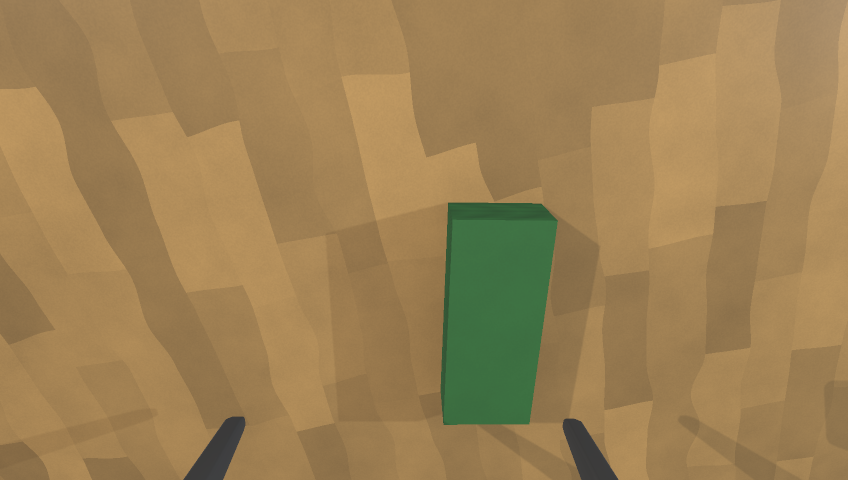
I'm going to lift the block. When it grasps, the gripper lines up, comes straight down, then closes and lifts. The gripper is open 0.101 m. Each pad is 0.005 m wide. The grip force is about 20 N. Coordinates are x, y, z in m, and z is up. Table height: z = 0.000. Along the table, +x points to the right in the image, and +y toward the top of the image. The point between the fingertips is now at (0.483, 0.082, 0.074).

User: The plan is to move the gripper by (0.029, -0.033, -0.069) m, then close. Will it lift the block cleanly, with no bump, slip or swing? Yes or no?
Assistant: Yes
